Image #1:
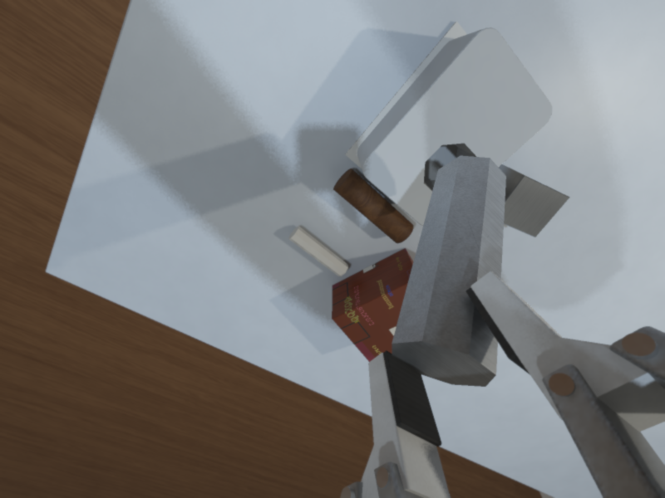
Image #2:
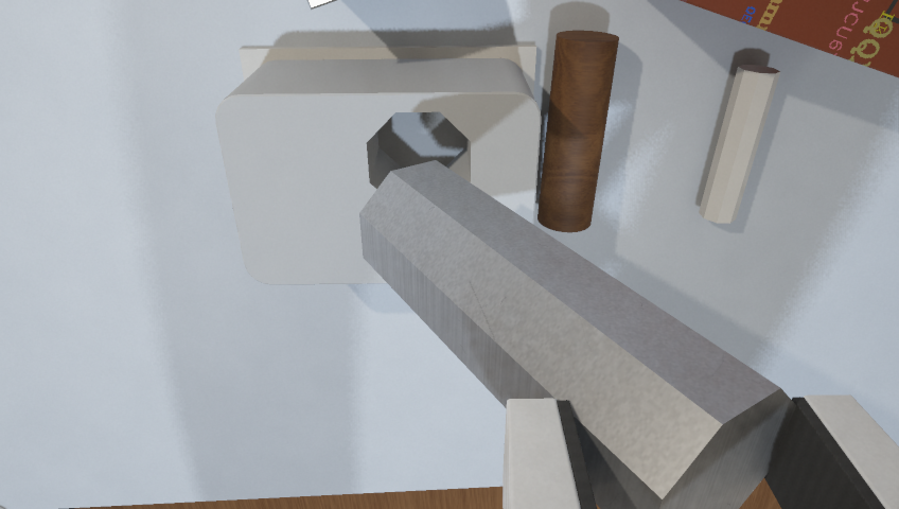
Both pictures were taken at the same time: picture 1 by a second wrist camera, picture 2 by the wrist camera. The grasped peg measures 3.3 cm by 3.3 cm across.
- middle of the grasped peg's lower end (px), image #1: (468, 183)
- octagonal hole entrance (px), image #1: (450, 170)
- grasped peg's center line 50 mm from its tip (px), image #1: (456, 253)
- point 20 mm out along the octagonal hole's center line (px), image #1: (462, 179)
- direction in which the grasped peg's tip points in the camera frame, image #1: [0.36, -0.75, 0.55]
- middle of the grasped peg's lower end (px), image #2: (415, 220)
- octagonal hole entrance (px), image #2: (419, 162)
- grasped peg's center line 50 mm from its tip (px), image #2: (526, 313)
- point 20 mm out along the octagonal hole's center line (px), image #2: (417, 187)
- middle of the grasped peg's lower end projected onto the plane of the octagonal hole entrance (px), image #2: (419, 173)
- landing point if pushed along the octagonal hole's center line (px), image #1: (446, 166)
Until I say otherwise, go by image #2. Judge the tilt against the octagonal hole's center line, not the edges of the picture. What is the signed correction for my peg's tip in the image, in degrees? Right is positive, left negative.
32°
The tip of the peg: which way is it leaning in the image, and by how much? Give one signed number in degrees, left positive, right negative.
32°
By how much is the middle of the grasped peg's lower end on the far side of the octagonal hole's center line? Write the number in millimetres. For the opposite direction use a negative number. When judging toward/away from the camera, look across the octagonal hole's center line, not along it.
4
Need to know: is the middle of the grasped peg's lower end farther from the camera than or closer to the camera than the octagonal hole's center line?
farther
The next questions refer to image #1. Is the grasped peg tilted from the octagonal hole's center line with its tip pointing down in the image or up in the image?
up
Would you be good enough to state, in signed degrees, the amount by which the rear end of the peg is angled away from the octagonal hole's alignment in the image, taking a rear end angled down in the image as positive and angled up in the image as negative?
+22°
